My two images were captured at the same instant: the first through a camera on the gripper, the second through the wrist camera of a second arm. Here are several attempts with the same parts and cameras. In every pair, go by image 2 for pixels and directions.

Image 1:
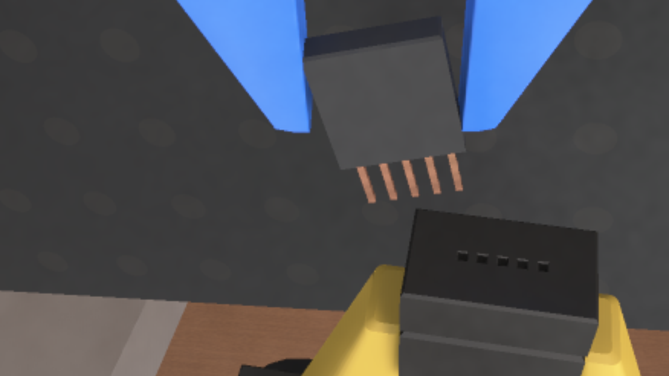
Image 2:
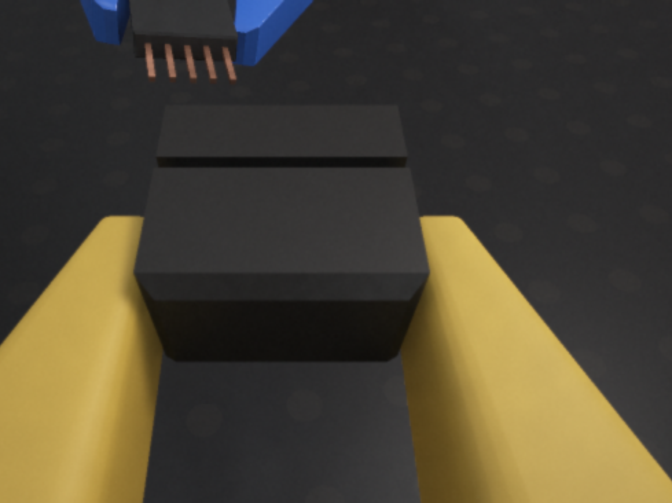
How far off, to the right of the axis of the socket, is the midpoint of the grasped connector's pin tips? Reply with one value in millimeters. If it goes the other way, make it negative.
-11
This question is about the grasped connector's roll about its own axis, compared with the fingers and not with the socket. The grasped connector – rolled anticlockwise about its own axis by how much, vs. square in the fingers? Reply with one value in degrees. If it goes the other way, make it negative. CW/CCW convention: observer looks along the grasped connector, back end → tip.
-0.1
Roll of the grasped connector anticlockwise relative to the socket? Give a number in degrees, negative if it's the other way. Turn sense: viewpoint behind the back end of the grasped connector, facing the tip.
9.5

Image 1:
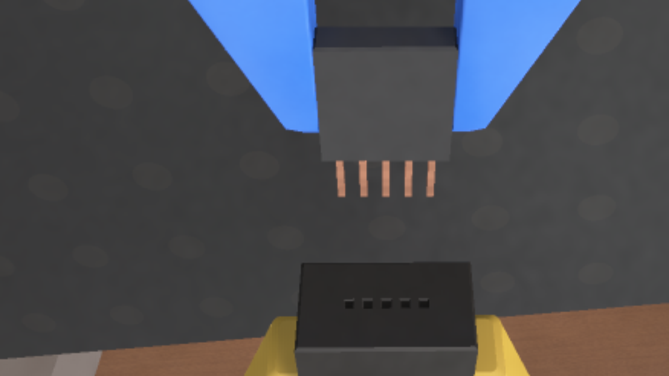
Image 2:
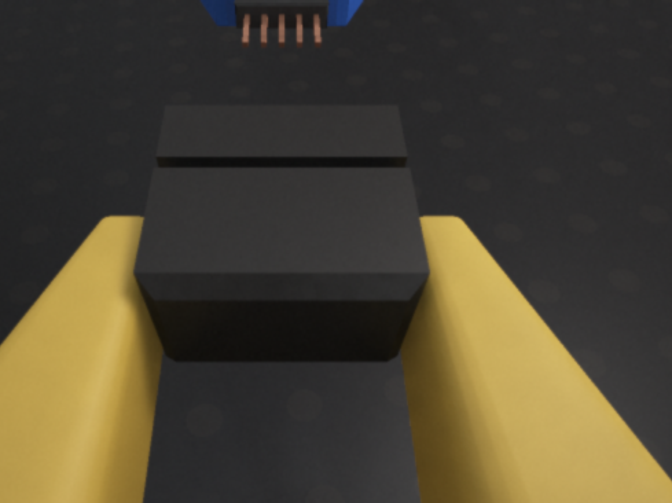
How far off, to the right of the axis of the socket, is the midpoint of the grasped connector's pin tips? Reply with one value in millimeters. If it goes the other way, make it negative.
0
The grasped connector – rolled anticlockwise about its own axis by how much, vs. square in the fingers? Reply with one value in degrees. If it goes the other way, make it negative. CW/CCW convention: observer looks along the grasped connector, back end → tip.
0.0
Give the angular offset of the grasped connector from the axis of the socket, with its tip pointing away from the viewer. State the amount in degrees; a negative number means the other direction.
0.0
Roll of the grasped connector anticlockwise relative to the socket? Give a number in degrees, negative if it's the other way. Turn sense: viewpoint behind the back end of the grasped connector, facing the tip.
0.0

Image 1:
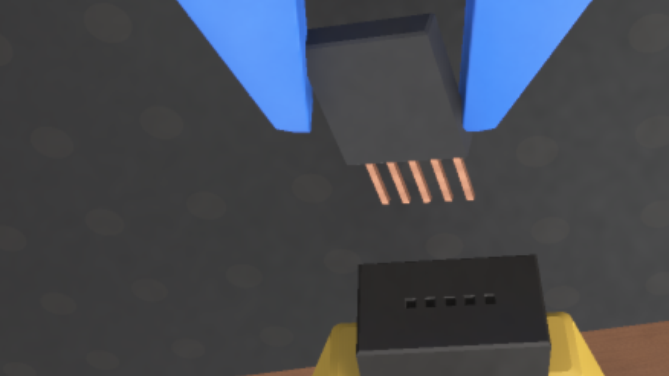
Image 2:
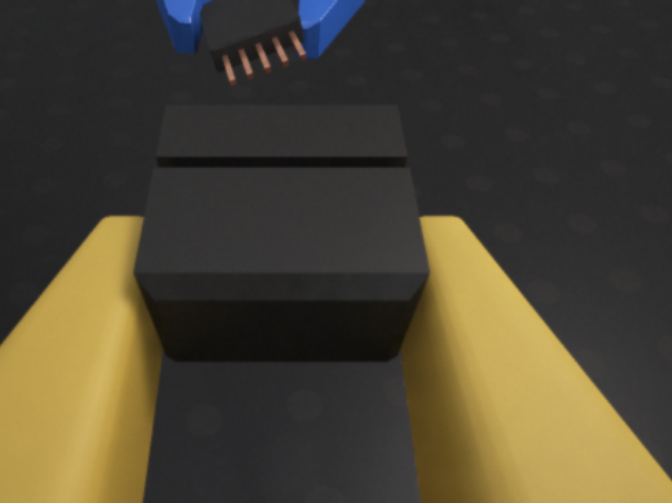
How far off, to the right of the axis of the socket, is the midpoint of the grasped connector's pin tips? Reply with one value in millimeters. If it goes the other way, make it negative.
-2
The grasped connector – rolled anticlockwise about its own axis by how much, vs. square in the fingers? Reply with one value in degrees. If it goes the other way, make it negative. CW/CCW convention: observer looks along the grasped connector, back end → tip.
-14.1
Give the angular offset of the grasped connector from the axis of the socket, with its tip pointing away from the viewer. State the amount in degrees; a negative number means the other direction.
-6.0
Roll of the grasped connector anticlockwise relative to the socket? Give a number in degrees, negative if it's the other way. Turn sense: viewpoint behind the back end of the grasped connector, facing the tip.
-12.9

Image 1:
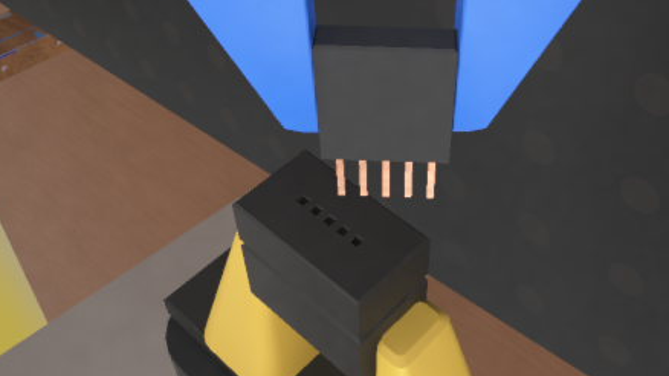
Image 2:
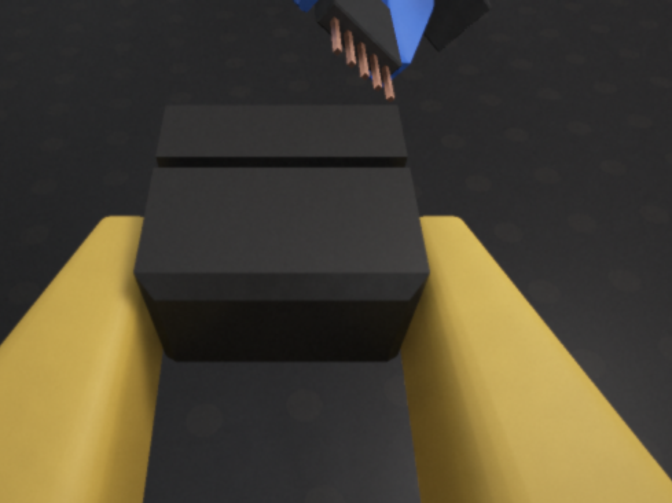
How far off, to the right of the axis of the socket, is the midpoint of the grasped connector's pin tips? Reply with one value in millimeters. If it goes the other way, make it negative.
11
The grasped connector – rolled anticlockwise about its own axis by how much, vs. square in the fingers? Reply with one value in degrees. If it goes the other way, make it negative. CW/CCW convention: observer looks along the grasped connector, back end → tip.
-2.9
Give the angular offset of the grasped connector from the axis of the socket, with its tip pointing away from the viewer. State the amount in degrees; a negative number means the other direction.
0.0
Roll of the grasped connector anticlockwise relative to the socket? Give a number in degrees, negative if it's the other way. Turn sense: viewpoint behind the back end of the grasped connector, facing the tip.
39.8

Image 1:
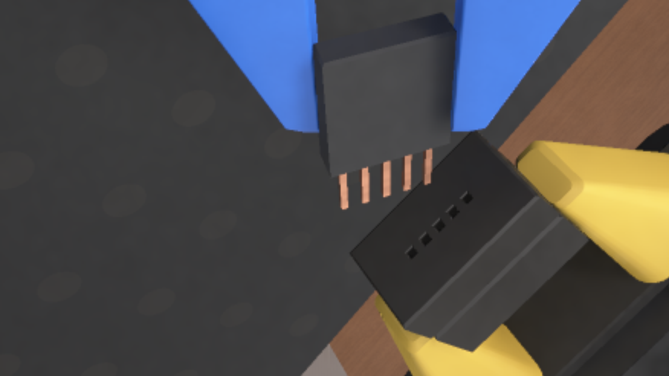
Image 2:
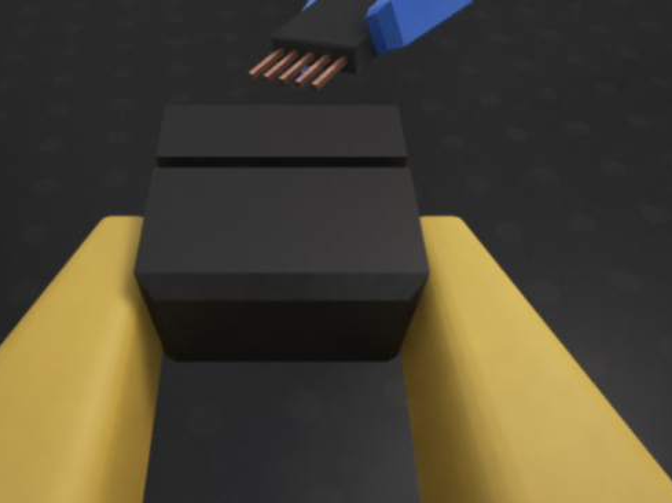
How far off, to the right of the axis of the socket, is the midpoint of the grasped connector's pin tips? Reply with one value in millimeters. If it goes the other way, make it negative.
0
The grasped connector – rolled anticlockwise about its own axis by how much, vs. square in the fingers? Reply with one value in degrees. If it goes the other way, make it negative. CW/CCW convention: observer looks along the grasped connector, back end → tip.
20.8
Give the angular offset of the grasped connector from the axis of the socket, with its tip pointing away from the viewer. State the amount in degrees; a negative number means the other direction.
-0.2
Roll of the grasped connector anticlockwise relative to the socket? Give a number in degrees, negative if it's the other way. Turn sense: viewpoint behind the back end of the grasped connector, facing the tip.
-11.2
